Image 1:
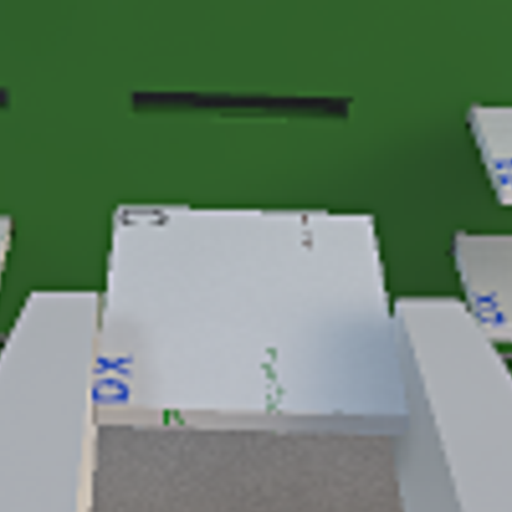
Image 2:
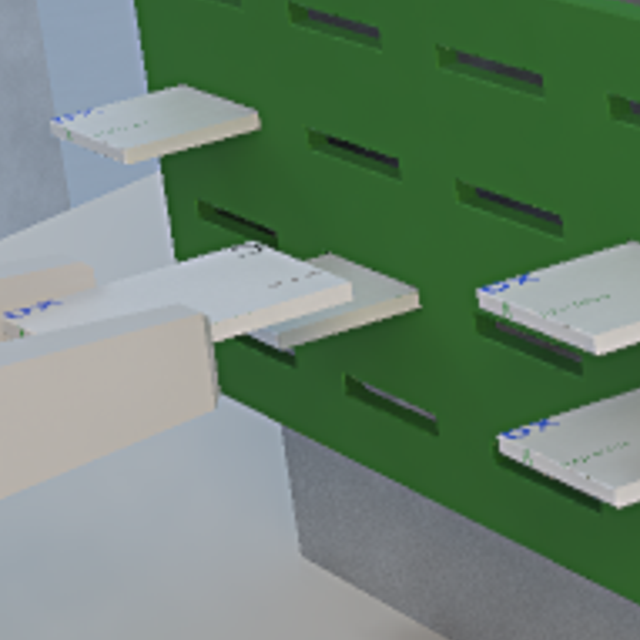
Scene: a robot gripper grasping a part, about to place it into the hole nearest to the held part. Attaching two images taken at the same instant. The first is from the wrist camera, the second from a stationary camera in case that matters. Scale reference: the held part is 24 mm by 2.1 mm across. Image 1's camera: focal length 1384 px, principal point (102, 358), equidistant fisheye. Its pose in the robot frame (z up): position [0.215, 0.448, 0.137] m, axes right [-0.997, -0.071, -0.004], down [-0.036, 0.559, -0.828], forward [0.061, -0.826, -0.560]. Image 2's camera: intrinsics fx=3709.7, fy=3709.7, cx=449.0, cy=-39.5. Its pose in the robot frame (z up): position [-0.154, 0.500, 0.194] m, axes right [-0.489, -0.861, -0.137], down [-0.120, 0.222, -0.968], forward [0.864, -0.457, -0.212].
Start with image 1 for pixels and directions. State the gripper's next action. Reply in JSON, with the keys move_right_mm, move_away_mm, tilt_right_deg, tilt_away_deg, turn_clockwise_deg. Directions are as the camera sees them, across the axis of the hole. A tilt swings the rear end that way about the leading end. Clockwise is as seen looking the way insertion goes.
{"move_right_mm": 0.0, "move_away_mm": 0.0, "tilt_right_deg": 0, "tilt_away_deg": 0, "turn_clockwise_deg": 0}
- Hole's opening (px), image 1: (239, 106)
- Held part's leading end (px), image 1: (243, 219)
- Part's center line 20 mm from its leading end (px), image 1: (247, 334)
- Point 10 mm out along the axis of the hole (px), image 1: (241, 144)
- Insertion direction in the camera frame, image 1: [0.07, -0.56, 0.83]
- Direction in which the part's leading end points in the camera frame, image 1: [0.07, -0.56, 0.83]
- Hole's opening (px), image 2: (507, 209)
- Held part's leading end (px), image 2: (303, 269)
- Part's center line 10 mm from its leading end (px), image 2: (224, 293)
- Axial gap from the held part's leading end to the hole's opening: 2.67 cm
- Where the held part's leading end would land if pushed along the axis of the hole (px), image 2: (506, 209)
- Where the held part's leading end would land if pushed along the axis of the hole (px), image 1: (239, 106)
